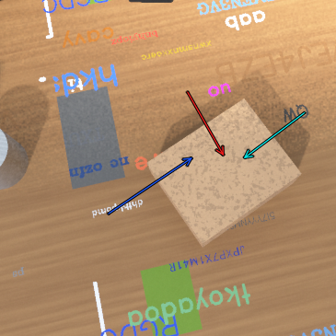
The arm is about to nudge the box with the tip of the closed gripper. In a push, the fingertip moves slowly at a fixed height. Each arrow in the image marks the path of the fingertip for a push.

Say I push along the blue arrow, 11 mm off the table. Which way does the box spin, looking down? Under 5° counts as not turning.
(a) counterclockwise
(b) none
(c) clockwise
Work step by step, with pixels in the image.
The push goes from (108, 213) to (191, 158).
In the image, it goes mostly right.
The center of mass is at (223, 173).
The push's line passes above the center of mass.
Pushing right, above the center of mass, turns it clockwise.
Answer: c
